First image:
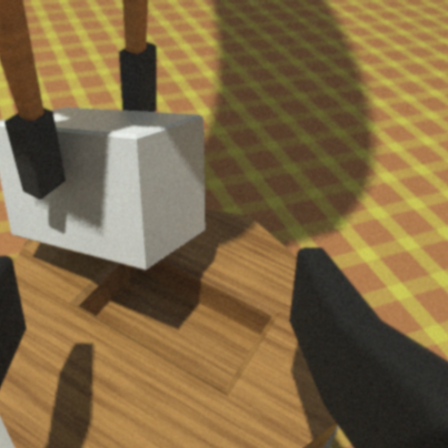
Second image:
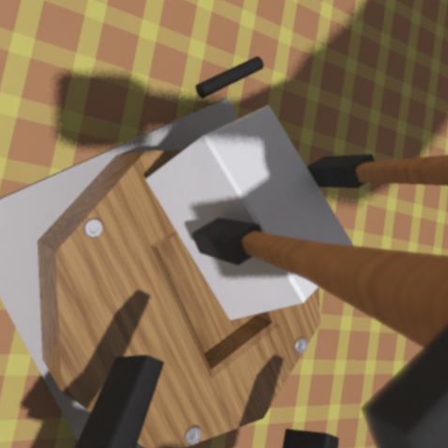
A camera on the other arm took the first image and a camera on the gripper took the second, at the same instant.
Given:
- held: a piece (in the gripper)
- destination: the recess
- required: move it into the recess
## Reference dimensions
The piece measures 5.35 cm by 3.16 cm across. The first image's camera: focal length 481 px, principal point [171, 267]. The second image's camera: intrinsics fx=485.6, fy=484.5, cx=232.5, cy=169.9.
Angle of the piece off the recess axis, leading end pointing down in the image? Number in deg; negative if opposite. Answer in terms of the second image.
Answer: 22
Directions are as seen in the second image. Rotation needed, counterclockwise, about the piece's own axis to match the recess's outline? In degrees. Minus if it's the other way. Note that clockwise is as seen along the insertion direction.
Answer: 0
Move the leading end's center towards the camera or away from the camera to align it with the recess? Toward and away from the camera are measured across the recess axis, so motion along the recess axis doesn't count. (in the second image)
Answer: away
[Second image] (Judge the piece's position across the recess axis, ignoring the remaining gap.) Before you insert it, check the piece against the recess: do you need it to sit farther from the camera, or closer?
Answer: Farther
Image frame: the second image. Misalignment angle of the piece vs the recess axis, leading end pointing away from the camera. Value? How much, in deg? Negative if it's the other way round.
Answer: -1
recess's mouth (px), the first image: [175, 307]
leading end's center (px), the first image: [107, 234]
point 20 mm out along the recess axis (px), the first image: [178, 265]
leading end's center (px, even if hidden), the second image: [217, 228]
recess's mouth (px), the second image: [220, 288]
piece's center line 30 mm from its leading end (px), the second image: [273, 201]
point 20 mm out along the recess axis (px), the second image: [248, 298]
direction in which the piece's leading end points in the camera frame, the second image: [-0.59, 0.36, 0.72]
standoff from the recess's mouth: 16.9 mm
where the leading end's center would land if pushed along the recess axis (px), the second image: [195, 224]
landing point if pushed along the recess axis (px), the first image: [110, 269]
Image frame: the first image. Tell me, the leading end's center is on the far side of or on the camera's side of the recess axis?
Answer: far side
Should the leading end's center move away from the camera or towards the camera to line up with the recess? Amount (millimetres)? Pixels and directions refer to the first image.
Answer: towards, 16.9 mm
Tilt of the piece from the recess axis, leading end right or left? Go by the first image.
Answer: right
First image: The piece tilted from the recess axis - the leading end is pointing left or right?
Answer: right
